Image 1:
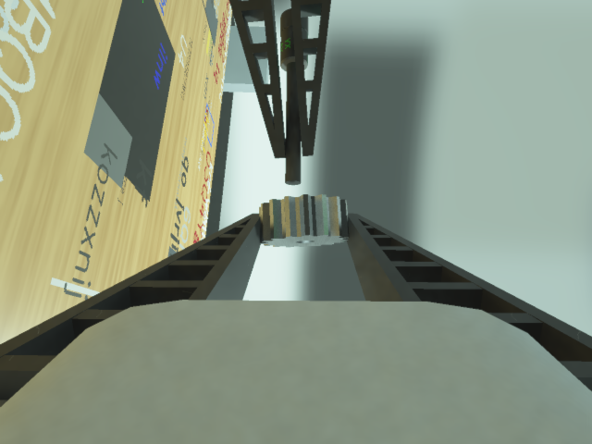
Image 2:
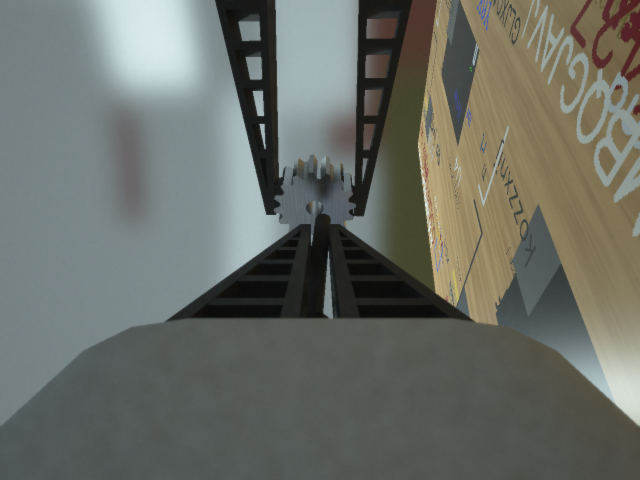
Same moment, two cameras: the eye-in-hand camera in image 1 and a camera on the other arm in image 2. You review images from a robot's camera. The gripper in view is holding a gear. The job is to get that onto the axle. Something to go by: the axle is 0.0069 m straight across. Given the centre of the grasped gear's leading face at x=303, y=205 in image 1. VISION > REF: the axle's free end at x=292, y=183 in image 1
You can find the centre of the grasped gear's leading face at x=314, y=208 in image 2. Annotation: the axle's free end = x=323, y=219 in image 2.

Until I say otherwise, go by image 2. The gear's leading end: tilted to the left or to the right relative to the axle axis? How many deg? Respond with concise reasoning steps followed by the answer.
Leading end at x=314, y=208
10 mm back along its center line: x=315, y=196
If it were straight, that would be at x=316, y=195
The difference has a component of 1.2 px to the left
At about 2.09 px/mm, that's 1.2 / 2.09 = 0.6 mm
Its rear end leans asin(0.6 / 10) = 3° that way, so its leading end points to the right
Answer: 3 deg right

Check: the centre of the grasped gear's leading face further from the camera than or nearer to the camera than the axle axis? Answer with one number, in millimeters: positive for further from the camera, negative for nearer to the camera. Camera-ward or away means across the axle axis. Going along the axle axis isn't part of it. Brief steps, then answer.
Image 2: leading end at x=314, y=208, axle at x=323, y=219
Image 1: leading end at x=303, y=205, axle at x=292, y=183
Let g be the gap along the axis, d the offset away from image 2's camera, and s the offset to the right in image 2
s ≈ -4.3 mm
In image 2 it looks 4.9 mm out along the axis: 0.61 g - 0.79 d - 0.02 s = 4.9
In image 1 it looks 9.6 mm out along the axis: 0.96 g + 0.28 d + 0.05 s = 9.6
Solving: g = 9.8 mm, d = 1.5 mm
Answer: 1.5

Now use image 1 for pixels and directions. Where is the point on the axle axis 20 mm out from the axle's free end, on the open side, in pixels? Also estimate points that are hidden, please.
x=292, y=228

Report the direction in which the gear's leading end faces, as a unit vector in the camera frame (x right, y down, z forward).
[-0.05, -0.98, 0.18]

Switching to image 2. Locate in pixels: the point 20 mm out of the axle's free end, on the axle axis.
x=325, y=194

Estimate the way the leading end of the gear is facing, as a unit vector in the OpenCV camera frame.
[-0.01, 0.64, -0.77]

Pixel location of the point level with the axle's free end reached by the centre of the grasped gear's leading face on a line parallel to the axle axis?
x=313, y=221

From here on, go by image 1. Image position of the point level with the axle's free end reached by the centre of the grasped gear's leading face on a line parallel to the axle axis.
x=303, y=183

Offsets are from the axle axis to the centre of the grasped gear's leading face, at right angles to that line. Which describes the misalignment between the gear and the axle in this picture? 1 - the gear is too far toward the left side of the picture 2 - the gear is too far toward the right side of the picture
2

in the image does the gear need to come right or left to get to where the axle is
left
